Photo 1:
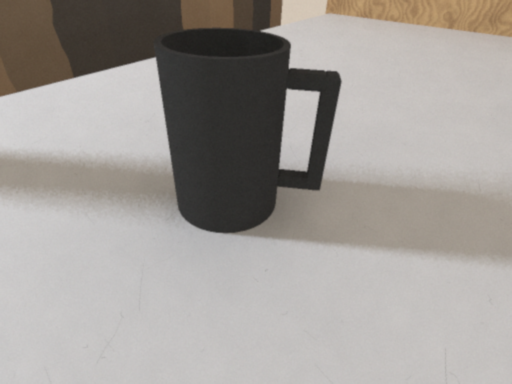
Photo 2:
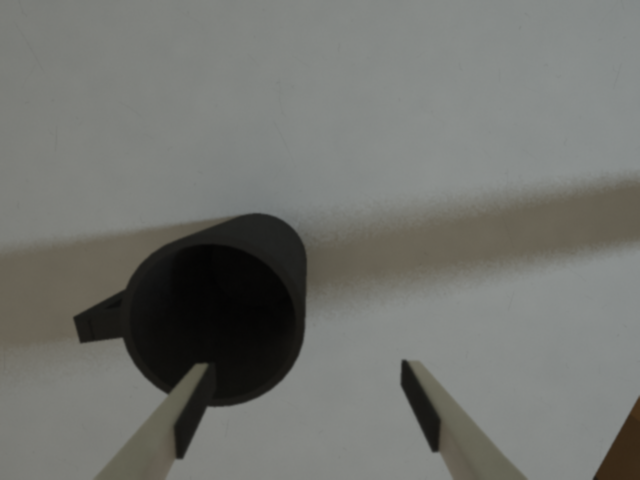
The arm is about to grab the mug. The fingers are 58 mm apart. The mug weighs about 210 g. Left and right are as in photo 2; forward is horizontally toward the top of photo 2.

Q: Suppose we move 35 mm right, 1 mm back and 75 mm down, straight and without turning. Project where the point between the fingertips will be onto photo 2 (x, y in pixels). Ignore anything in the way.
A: [372, 295]

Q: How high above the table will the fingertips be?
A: 51 mm

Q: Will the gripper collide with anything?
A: Yes
